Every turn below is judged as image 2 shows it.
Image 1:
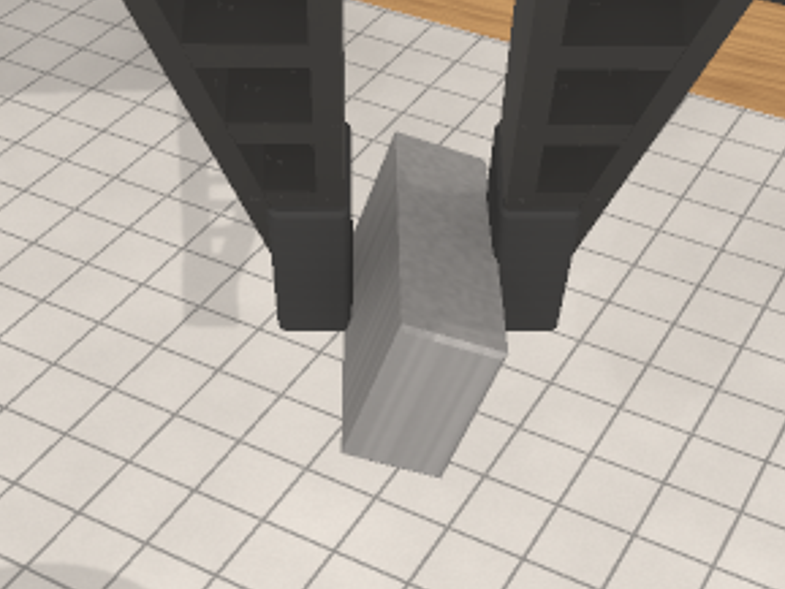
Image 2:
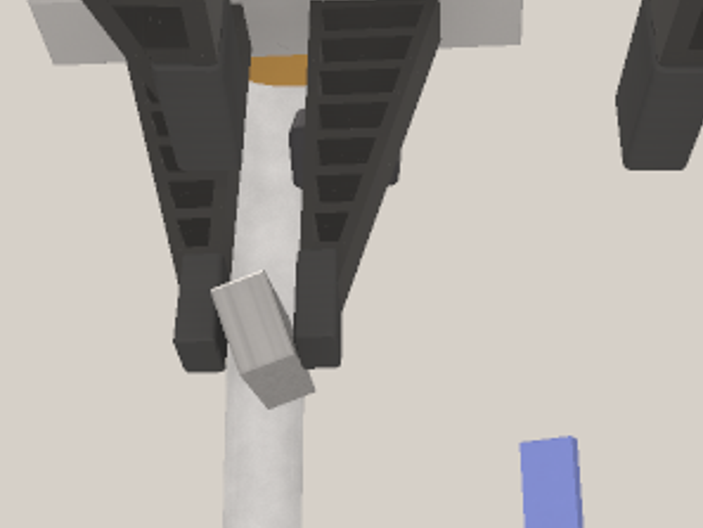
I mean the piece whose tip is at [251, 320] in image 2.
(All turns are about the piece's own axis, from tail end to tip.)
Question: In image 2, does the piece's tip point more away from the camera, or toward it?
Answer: Toward
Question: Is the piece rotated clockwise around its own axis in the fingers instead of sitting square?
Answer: No
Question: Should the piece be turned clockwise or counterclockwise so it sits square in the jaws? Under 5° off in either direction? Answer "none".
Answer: Clockwise
